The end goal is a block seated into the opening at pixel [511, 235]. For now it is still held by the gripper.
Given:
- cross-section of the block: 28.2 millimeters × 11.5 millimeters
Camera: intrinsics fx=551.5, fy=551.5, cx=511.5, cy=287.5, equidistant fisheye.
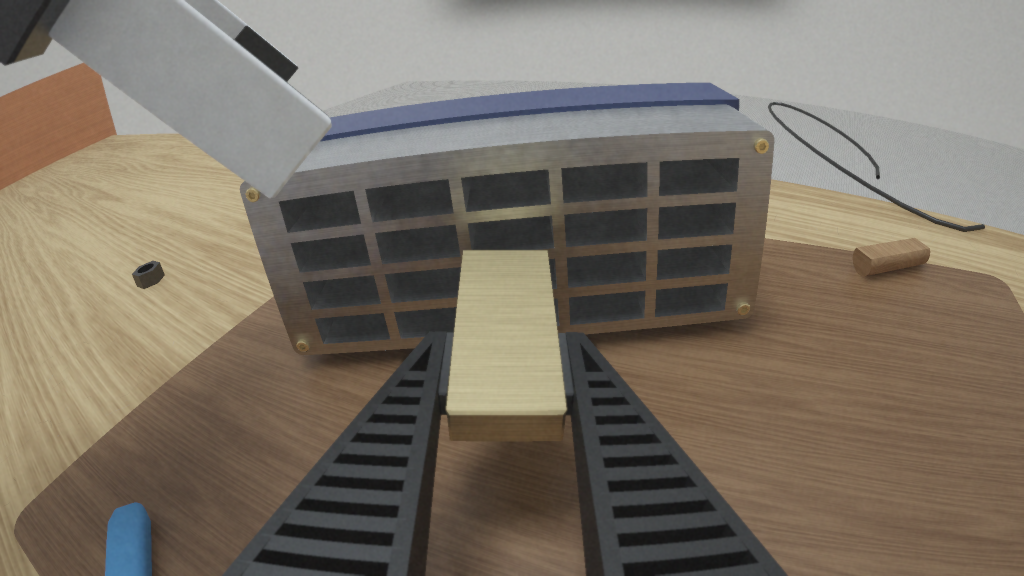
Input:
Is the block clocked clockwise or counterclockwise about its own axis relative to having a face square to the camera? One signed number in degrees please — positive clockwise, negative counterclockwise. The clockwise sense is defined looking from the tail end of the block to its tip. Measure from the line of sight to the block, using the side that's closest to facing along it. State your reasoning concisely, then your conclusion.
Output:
Across its tip, its midline runs from [466, 263] to [544, 263]
Square to the camera, that would run from [466, 263] to [544, 263]
So it's rolled about 0°
Answer: 0

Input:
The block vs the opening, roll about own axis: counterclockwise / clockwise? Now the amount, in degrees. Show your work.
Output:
Across its tip, its midline runs from [466, 263] to [544, 263]
Matched to the opening, that would run from [466, 266] to [544, 260]
So it's rolled about 6° clockwise
Answer: 6° clockwise

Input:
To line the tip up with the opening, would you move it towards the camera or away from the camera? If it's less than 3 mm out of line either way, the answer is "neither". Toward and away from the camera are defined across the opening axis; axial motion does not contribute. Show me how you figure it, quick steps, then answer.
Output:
Tip at [505, 263], opening at [511, 235]
Gap along the axis ≈ 10.0 mm
Pushed straight in, it lands at [505, 250]
Its miss has a component of 14.2 px away from the camera
Scale that way ≈ 2.52 px/mm
Offset = 14.2 / 2.52 = 5.6 mm
Answer: Towards

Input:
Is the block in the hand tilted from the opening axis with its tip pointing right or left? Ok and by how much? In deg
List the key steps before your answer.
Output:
Tip at [505, 263]
50 mm back along its center line: [505, 365]
If it were straight, that would be at [504, 354]
The difference has a component of 1.6 px right
At about 3.74 px/mm, that's 1.6 / 3.74 = 0.4 mm
Its tail end leans asin(0.4 / 50) = 0° that way
Answer: 0°

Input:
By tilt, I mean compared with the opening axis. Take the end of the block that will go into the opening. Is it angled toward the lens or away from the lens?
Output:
Toward the lens

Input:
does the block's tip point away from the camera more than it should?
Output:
no

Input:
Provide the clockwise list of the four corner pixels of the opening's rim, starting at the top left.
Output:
[467, 223], [552, 215], [554, 248], [472, 255]

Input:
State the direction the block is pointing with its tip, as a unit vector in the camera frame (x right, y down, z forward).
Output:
[-0.01, -0.58, 0.81]

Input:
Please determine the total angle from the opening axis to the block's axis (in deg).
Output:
4
